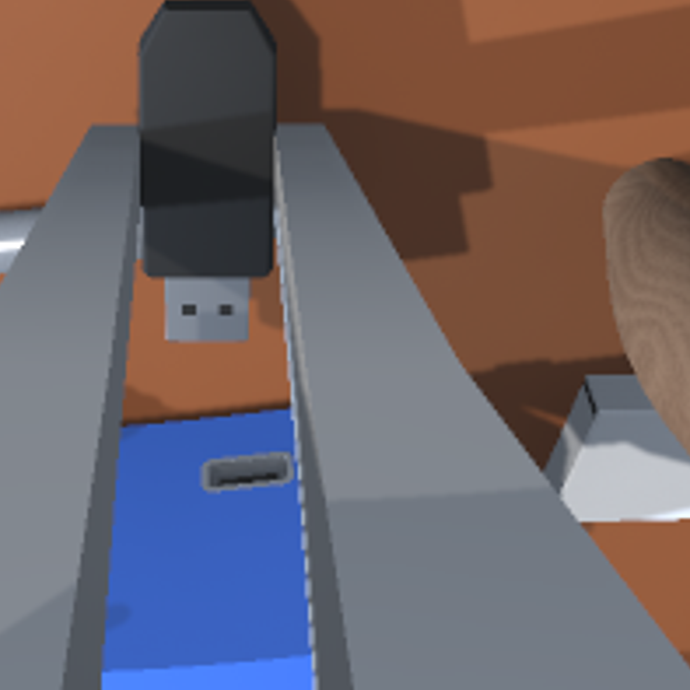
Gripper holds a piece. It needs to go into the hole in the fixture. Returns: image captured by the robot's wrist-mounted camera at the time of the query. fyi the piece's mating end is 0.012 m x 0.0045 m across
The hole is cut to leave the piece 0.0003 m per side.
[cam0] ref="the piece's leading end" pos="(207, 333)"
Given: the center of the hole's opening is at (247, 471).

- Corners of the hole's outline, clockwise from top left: (208, 464), (286, 455), (287, 478), (208, 487)
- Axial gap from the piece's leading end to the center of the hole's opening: 30.1 mm
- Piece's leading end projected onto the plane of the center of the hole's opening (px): (238, 465)
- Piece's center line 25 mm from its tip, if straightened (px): (177, 199)
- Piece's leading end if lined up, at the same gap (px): (217, 339)
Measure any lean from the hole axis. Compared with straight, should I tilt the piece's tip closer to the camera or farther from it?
Farther from the camera.
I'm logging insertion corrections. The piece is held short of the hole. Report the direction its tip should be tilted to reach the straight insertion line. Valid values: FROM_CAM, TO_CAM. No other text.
FROM_CAM
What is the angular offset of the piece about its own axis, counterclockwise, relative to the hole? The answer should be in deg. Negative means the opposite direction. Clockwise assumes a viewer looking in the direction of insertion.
1
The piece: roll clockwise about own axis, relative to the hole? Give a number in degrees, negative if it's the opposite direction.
-1
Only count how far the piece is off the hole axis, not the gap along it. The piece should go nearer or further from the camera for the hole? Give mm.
Nearer, 1.8 mm.
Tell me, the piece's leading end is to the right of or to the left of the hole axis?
Left
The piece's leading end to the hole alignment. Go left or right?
Right
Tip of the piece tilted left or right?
Left
